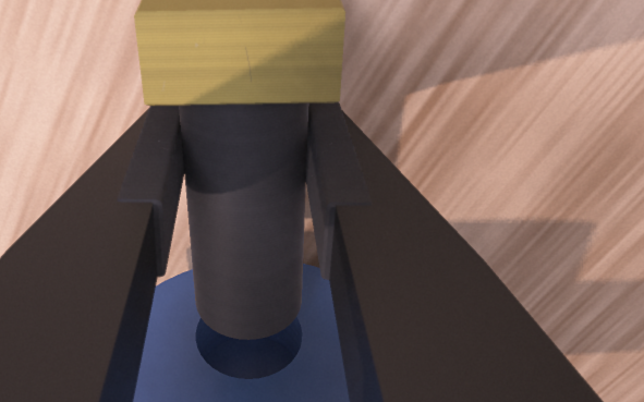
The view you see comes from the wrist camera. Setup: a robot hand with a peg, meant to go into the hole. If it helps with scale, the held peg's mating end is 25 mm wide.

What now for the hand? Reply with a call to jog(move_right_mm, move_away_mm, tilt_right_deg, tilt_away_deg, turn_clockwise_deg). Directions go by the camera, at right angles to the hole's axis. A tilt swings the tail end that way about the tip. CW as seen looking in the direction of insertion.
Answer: jog(-0.1, 0.0, 0, 0, 0)
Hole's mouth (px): [248, 332]
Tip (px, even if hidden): [248, 302]
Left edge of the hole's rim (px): [195, 333]
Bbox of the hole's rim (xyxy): [195, 293, 302, 378]
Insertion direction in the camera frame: [0.02, 0.86, 0.50]
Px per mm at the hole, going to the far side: 3.3
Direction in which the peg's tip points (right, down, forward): [0.02, 0.86, 0.50]

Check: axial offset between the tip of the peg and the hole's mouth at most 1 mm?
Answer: No
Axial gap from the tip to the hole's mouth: 10.5 mm
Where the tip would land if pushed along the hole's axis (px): [249, 332]
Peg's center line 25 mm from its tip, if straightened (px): [247, 220]
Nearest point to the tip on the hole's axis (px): [248, 302]
